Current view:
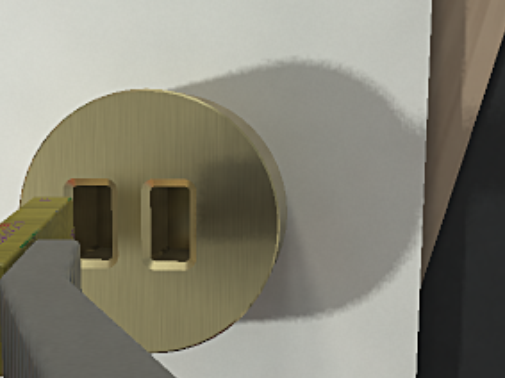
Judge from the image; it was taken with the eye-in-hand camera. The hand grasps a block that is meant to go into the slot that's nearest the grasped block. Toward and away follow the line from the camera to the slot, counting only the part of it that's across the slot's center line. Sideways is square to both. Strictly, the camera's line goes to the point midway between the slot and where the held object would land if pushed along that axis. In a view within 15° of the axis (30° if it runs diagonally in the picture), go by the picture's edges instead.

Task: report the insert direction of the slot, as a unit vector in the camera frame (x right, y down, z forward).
[0.13, -0.17, 0.98]
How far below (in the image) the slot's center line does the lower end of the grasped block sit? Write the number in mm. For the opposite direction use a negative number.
0
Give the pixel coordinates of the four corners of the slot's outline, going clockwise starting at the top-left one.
[70, 185], [109, 186], [110, 261], [72, 260]
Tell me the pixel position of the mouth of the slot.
[90, 223]
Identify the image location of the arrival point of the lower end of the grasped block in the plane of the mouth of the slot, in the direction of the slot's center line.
[86, 223]
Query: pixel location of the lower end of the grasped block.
[53, 236]
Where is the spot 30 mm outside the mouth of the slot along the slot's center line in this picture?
[55, 237]
